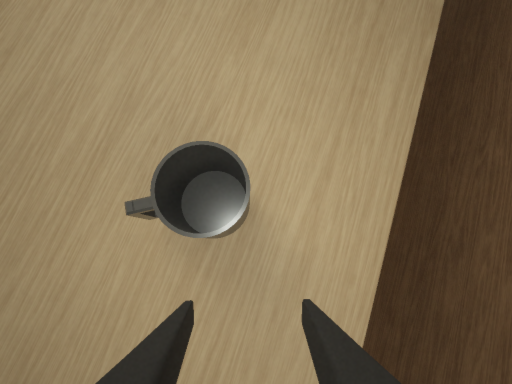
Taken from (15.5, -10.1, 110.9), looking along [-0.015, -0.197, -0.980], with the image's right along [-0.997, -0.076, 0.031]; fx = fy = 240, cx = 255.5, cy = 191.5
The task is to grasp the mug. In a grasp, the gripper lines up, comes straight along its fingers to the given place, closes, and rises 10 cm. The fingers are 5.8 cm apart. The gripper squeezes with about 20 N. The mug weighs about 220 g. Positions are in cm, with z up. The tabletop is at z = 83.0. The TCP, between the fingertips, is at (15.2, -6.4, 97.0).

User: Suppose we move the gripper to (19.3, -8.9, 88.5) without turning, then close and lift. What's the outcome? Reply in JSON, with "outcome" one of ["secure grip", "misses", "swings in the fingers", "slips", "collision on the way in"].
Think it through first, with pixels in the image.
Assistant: Open fingertips: (172, 250) and (236, 250)
Their height above the table: 5.5 cm
Way in: clear.
Between the pads: nothing. They close 0.4 cm to the side of it.
Answer: {"outcome": "misses"}

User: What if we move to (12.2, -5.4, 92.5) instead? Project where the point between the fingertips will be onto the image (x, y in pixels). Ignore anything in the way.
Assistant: (288, 310)

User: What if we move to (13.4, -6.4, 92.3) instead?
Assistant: (272, 294)

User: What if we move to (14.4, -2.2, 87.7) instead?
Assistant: (253, 332)
